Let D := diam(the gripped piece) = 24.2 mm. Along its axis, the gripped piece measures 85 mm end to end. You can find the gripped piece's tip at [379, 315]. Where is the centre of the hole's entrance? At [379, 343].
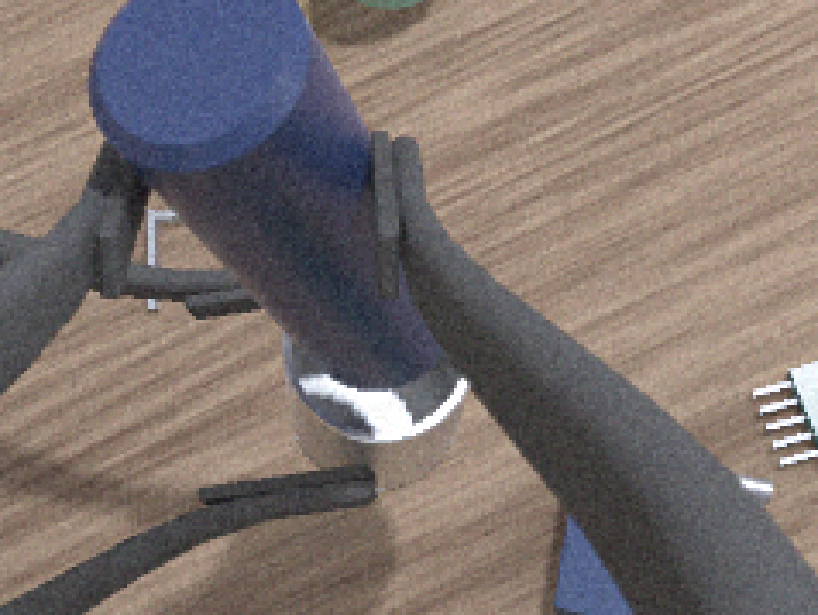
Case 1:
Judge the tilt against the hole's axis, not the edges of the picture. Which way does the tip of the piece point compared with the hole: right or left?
Right
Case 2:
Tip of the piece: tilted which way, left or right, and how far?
14.2° to the right
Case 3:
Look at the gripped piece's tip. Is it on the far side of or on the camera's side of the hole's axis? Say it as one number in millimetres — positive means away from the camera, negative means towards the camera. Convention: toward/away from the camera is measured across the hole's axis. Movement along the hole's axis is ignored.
2.0
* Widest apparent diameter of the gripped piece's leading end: 134 px
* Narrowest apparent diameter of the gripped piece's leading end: 126 px
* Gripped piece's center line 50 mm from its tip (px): [287, 187]
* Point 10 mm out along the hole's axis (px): [380, 323]
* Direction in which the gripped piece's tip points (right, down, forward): [0.28, 0.48, 0.83]
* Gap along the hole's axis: 7.6 mm
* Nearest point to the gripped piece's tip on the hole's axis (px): [380, 328]
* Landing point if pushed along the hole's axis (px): [378, 330]
